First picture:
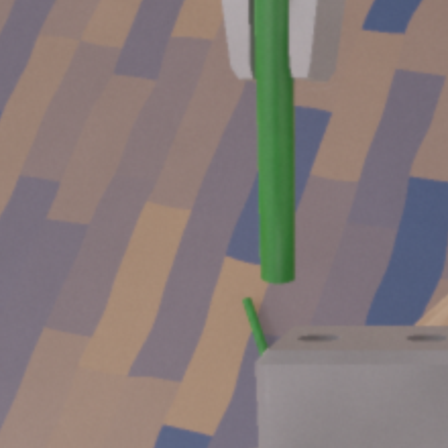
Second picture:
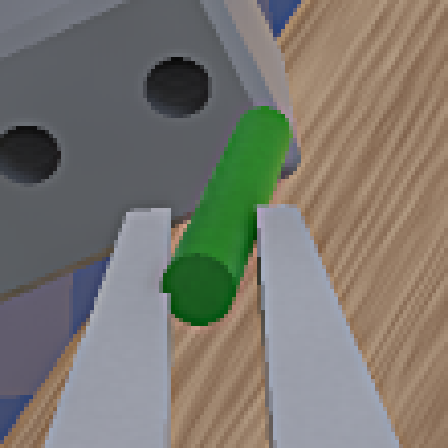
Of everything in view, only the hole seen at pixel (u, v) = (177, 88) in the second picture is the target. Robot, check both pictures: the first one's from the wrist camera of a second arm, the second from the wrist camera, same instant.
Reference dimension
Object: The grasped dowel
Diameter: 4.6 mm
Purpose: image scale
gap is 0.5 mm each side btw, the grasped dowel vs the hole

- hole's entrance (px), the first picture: (319, 338)
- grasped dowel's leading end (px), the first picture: (278, 277)
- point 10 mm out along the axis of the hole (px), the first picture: (317, 260)
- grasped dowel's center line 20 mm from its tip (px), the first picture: (276, 124)
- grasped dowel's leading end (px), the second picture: (263, 134)
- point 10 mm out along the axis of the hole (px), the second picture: (179, 140)
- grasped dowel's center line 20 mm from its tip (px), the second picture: (233, 205)
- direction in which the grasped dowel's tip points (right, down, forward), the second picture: [0.11, -0.21, 0.97]
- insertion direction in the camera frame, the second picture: [-0.06, -0.40, 0.92]
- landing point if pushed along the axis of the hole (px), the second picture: (258, 95)
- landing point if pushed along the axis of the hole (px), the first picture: (280, 333)
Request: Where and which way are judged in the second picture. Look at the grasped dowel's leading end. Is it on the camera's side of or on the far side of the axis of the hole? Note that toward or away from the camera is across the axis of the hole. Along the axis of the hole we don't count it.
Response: far side
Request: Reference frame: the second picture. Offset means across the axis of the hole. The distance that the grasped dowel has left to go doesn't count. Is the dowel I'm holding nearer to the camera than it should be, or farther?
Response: It's farther than it should be.
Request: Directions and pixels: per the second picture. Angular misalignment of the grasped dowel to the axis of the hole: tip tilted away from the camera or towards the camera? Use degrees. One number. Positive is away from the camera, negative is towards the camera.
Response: 11.9
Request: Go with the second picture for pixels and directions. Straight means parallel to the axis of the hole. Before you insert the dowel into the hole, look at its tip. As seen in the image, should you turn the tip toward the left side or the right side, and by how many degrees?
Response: The left side, 8.5 degrees
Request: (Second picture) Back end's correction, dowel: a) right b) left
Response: a
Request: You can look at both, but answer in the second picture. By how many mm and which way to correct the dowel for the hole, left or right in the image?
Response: 6.7 mm left
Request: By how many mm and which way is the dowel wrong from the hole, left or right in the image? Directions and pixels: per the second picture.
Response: 6.7 mm right
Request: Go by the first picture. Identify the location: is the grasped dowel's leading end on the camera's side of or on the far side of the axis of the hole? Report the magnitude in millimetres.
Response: 4.6 mm to the far side
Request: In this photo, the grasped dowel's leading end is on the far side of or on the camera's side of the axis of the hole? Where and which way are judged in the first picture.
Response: far side
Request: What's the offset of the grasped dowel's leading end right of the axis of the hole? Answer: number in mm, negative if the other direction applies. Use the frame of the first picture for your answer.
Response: -5.1
